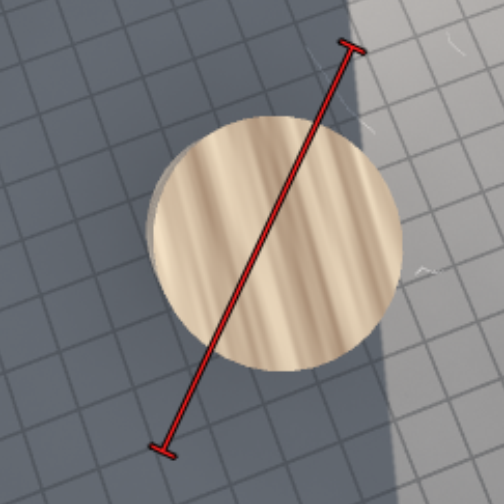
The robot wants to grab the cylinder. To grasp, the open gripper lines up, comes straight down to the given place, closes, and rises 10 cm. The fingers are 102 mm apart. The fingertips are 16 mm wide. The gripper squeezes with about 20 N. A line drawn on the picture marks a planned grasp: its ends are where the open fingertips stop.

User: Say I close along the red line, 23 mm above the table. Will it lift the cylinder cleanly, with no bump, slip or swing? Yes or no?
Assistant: Yes
